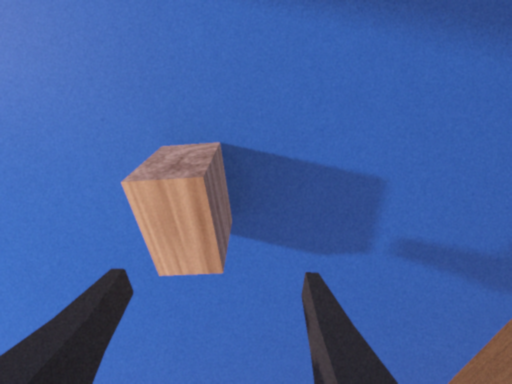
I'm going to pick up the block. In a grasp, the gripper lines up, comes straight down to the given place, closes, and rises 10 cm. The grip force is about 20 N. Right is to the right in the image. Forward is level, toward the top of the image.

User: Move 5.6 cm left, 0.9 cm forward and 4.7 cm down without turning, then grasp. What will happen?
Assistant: A finger hits the block on the way in.

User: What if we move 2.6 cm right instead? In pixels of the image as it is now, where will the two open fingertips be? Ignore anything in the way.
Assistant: [183, 280] and [358, 283]

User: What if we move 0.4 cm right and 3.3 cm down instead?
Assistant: [164, 234] and [301, 237]
